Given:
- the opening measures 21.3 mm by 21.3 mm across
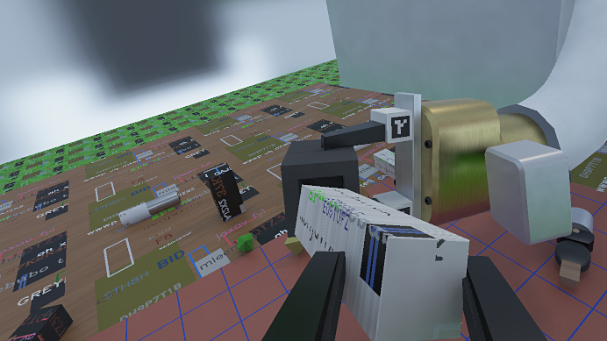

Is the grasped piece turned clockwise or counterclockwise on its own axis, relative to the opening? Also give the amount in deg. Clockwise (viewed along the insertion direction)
15° clockwise

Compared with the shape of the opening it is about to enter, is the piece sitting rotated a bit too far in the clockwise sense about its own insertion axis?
Yes

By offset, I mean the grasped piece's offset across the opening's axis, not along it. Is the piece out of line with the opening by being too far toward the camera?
Yes

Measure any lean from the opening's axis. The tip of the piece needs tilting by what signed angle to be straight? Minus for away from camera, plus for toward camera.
+14°

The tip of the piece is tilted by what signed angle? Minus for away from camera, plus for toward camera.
-14°

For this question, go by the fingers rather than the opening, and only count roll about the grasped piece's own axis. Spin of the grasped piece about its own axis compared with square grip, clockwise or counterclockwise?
Clockwise

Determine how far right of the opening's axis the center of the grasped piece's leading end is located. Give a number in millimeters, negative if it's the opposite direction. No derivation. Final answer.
0

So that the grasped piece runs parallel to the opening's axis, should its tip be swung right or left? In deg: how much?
16° right

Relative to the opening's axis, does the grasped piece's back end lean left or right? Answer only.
Right
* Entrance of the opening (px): (322, 199)
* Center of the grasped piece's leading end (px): (321, 210)
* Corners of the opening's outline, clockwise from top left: (298, 180), (343, 176), (345, 217), (302, 221)
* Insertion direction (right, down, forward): [-0.07, -0.17, 0.98]
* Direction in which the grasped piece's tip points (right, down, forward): [-0.36, 0.05, 0.93]
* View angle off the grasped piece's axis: 20°
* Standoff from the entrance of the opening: 16 mm
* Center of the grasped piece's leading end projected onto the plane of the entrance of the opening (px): (321, 195)
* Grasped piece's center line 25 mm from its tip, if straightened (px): (320, 241)
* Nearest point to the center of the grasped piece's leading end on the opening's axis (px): (321, 214)
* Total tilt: 21°
